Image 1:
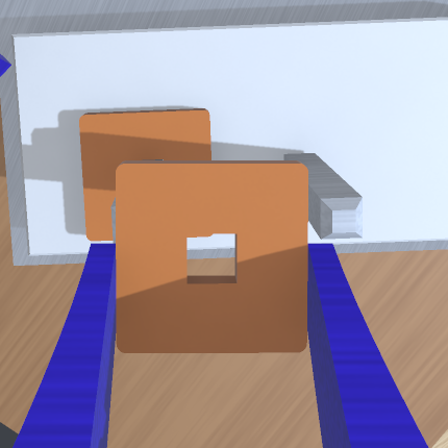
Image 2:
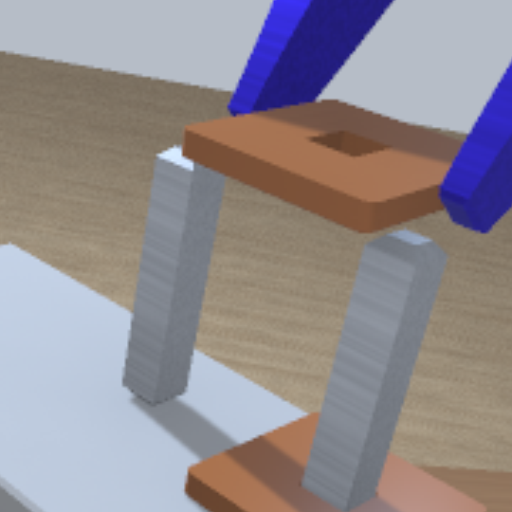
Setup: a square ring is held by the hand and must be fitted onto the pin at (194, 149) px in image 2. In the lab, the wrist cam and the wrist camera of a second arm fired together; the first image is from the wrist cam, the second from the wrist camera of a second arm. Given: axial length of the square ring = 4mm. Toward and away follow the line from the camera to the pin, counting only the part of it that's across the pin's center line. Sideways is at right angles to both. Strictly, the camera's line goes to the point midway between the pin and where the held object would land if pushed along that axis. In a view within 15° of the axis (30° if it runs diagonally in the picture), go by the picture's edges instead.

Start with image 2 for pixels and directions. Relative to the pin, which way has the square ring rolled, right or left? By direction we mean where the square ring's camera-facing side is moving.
left
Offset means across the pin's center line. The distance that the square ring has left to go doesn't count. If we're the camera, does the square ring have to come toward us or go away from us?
away from us
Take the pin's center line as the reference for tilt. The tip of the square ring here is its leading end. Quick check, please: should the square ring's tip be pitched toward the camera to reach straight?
Yes
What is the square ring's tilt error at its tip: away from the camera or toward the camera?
The tip is off by 3.3° away from the camera.
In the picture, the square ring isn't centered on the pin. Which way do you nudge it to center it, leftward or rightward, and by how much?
Leftward, 24 mm
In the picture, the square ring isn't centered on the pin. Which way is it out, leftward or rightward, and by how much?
Rightward, 24 mm
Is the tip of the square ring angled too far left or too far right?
Too far right
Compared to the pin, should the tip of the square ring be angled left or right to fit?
Left.
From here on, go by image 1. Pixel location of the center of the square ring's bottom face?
(210, 251)
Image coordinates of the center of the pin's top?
(344, 221)
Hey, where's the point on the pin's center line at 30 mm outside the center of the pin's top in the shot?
(398, 285)
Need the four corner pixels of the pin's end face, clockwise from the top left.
(332, 210), (355, 209), (355, 232), (332, 233)
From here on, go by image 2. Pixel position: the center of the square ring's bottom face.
(343, 172)
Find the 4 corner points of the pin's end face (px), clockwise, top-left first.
(174, 146), (193, 144), (213, 152), (194, 154)
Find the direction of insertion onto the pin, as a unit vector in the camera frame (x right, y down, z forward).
[-0.14, 0.88, 0.46]
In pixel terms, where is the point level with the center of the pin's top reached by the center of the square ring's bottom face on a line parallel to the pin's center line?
(337, 198)
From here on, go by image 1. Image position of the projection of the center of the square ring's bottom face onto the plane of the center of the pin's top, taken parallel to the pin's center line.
(209, 243)
